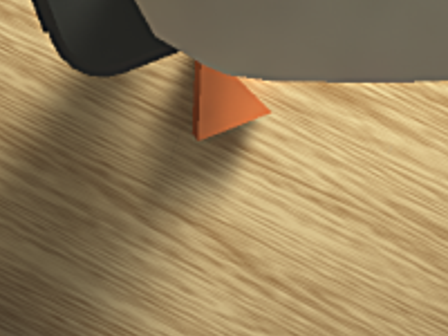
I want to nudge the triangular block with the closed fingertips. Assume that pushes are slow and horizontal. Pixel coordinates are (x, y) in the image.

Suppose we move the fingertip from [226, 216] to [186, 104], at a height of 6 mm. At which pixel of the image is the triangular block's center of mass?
[220, 95]

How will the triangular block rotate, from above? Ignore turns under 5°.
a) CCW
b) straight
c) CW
c
